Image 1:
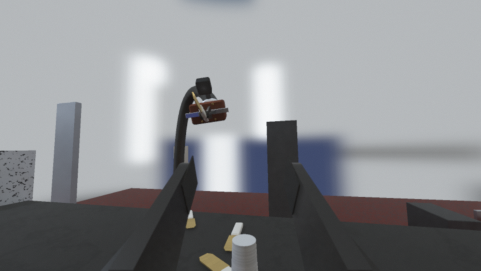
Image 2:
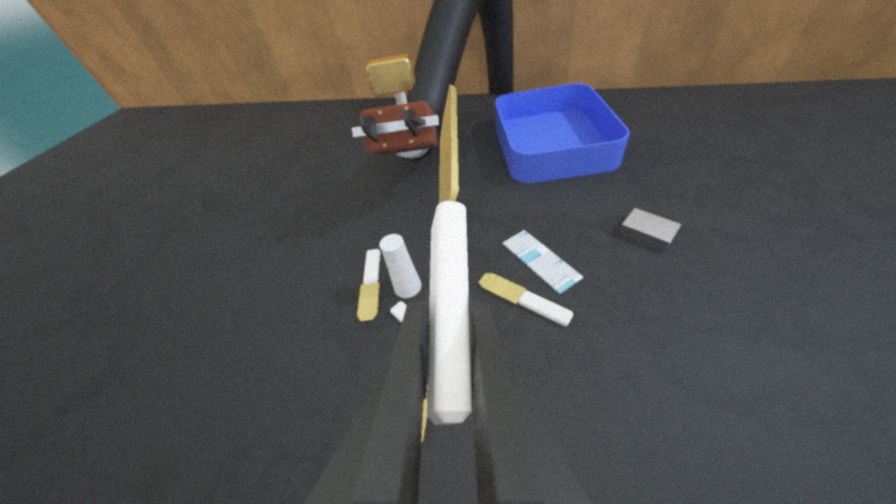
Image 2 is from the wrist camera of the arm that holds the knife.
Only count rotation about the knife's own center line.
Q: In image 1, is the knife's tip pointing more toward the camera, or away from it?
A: Toward
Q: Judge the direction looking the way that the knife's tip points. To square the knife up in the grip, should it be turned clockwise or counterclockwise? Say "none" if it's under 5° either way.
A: Counterclockwise
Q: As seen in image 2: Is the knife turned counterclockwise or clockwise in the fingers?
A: Clockwise
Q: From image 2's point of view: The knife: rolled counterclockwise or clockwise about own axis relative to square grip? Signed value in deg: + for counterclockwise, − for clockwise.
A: -10
